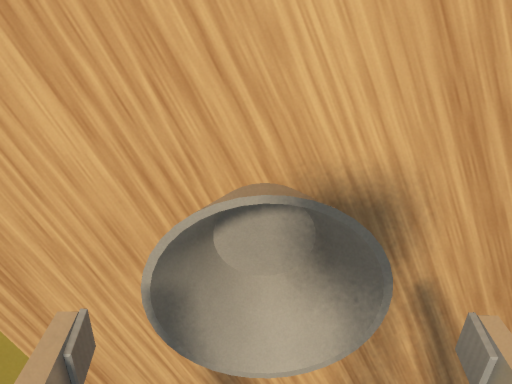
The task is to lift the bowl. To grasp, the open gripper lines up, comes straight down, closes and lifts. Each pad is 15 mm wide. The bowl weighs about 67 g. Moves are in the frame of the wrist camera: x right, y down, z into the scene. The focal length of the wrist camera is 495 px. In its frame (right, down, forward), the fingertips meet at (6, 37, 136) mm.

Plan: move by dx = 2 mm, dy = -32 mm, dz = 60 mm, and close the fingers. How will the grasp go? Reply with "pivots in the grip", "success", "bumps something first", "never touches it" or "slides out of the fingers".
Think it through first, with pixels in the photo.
Open fingertips: (148, 203) and (403, 207)
Their height above the table: 20 mm
Way in: clear.
The fingers overlap it by 23 mm from their tips.
Width at the pads: 83 mm
Once gripped, the pads press on it about 20° from head-on.
Weight: about 67 g
Center of mass: (265, 259), 29 mm horizontally from the middle of where it's gripped
The pads can hold that.
Answer: success

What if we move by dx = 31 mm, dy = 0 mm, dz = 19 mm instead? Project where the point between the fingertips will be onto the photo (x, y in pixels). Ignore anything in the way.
(374, 311)
